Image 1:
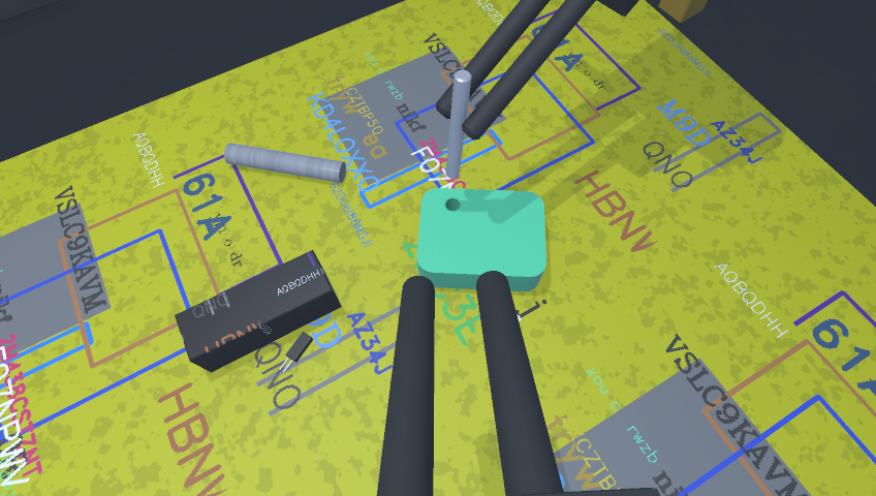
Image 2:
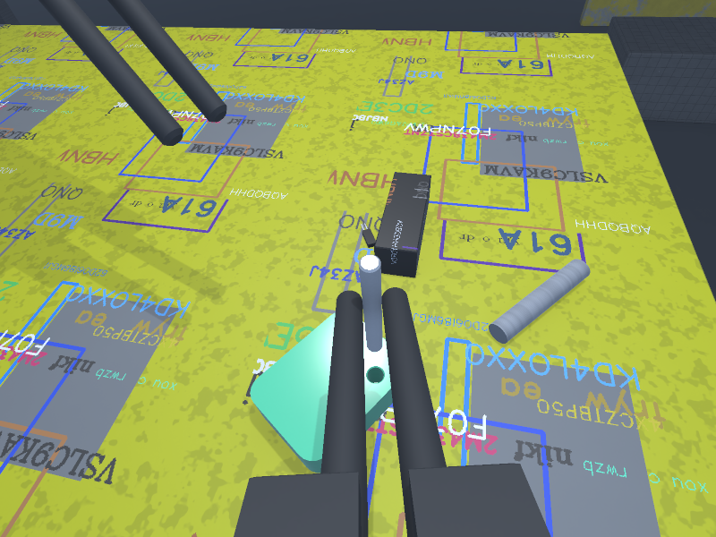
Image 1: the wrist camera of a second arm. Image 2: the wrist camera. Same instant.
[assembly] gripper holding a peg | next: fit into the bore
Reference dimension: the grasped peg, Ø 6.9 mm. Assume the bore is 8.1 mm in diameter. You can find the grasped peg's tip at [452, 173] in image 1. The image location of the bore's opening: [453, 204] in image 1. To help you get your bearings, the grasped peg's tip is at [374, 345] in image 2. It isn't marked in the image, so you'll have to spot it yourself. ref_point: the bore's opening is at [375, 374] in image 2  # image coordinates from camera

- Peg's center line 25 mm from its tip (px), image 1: [456, 139]
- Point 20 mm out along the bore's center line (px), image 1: [453, 184]
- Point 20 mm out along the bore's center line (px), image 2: [374, 355]
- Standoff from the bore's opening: 28.9 mm
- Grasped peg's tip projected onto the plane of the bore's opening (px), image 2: [376, 374]
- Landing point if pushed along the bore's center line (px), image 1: [451, 203]
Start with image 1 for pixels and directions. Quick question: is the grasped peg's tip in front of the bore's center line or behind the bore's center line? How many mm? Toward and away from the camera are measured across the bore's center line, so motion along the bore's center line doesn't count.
0.3 mm behind
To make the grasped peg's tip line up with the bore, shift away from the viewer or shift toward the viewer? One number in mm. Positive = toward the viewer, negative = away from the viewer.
0.3
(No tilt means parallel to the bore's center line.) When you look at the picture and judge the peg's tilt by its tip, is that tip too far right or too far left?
The tip is too far left.
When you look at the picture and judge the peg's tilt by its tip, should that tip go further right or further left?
The tip should go further right.
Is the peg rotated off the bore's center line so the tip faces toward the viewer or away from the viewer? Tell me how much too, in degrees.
4 deg toward
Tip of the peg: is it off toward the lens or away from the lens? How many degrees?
Toward the lens, 4°
